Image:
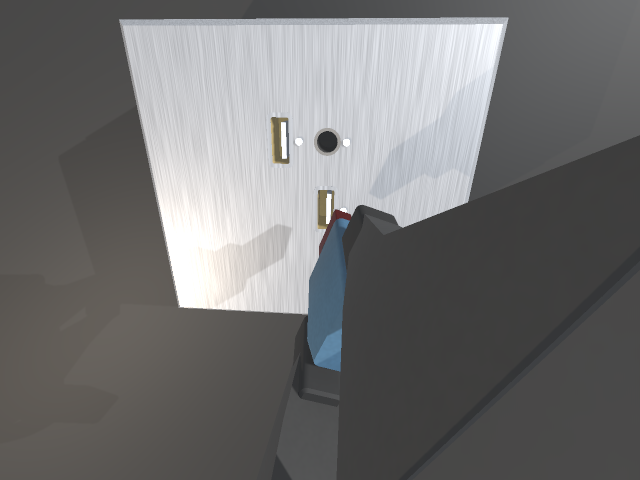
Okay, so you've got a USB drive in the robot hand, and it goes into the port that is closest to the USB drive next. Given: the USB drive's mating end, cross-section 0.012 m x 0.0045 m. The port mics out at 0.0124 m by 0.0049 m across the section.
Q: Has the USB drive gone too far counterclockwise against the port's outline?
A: No
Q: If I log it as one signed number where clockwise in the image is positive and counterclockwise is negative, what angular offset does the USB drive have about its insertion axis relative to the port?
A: 20°
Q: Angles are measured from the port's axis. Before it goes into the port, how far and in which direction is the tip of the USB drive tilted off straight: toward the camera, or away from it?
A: 5° toward the camera
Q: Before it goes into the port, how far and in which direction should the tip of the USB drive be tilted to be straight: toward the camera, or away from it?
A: 5° away from the camera
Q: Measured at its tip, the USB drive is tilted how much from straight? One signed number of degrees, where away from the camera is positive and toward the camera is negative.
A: -5°
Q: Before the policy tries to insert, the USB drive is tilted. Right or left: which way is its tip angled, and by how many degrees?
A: Left, 4 degrees
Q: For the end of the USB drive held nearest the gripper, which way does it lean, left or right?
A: right
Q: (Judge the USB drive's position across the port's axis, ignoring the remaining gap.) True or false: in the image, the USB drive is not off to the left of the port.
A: True
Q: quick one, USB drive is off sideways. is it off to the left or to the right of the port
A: to the right
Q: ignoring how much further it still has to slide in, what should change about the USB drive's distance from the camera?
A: make it closer
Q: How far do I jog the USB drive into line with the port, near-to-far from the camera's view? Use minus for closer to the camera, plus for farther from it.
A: -1.1 mm
